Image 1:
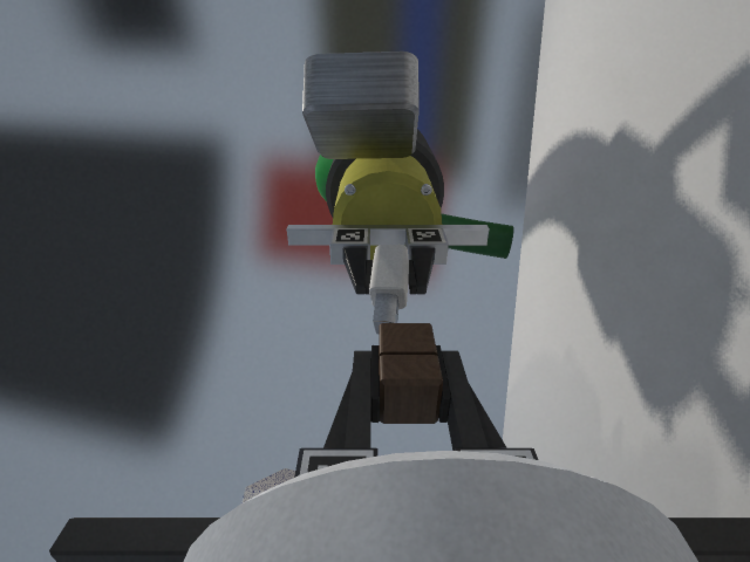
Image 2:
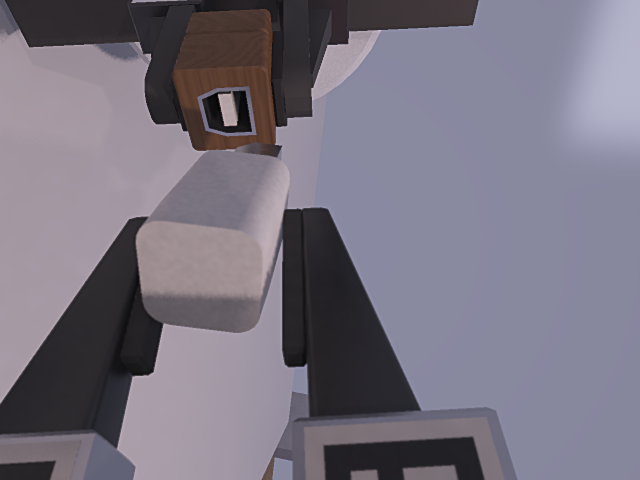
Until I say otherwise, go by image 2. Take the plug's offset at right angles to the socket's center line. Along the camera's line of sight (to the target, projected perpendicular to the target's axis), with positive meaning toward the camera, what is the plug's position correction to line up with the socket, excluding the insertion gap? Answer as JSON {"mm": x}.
{"mm": 2}
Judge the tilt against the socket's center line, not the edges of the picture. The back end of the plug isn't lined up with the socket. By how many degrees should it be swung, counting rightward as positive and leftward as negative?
+10.1°
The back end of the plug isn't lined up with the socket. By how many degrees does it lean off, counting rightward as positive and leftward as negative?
-10.1°
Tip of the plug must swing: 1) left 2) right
1
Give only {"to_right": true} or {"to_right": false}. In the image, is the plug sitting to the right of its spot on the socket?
{"to_right": true}
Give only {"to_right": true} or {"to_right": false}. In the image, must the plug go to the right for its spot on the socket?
{"to_right": false}
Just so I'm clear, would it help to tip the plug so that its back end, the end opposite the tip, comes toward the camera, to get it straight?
No
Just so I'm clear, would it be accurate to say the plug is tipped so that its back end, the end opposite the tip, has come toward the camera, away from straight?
Yes
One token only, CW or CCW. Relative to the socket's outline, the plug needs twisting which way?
CCW
